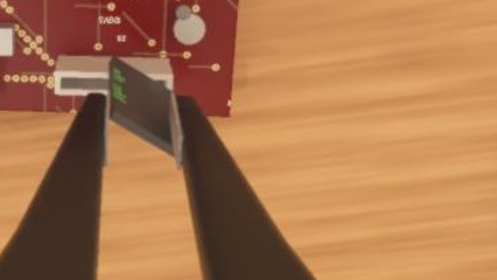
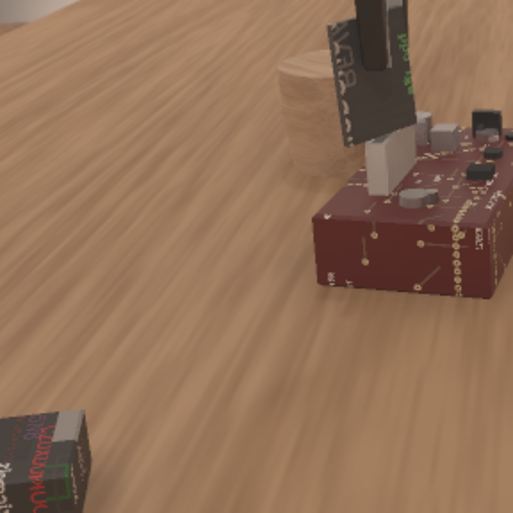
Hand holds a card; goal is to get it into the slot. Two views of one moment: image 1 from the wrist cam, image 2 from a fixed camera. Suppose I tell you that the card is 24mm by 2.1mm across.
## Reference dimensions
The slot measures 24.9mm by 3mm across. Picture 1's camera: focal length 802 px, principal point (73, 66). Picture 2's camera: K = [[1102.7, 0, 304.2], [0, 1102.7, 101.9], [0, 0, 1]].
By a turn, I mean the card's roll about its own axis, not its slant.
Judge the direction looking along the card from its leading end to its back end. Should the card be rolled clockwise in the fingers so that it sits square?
Yes
